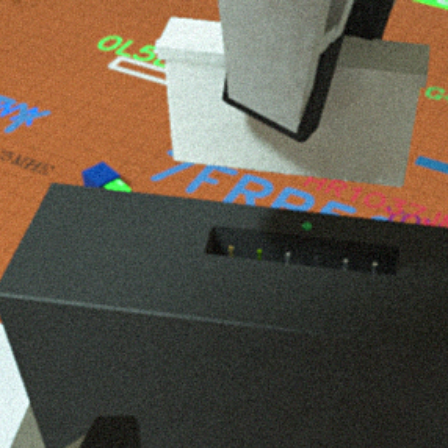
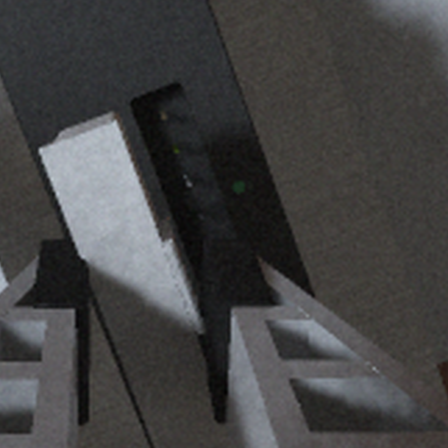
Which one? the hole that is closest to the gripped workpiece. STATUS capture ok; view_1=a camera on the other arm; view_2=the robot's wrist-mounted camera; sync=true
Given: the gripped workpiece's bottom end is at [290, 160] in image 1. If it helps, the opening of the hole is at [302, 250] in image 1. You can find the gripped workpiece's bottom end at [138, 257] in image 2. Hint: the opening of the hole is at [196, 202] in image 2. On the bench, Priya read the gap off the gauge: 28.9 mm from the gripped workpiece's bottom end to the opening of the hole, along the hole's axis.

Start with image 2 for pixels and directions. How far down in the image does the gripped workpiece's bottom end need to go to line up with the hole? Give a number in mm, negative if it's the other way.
-1.7

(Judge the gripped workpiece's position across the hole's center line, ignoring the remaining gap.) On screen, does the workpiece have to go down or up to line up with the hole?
Up

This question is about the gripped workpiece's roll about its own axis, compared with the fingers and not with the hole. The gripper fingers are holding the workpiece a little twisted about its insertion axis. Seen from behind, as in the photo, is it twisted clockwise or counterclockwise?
Counterclockwise

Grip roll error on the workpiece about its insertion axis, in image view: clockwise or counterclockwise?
counterclockwise

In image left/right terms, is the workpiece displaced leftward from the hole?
Yes
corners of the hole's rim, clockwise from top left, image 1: [212, 225], [400, 246], [397, 276], [203, 253]
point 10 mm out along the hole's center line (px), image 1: [304, 211]
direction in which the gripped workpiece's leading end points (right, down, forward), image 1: [-0.03, 0.64, 0.77]
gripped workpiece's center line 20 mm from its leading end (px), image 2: [141, 303]
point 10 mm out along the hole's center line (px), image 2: [201, 215]
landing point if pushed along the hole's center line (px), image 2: [135, 212]
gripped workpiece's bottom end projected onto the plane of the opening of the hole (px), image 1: [286, 282]

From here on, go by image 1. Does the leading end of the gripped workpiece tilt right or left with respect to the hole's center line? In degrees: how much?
0 deg
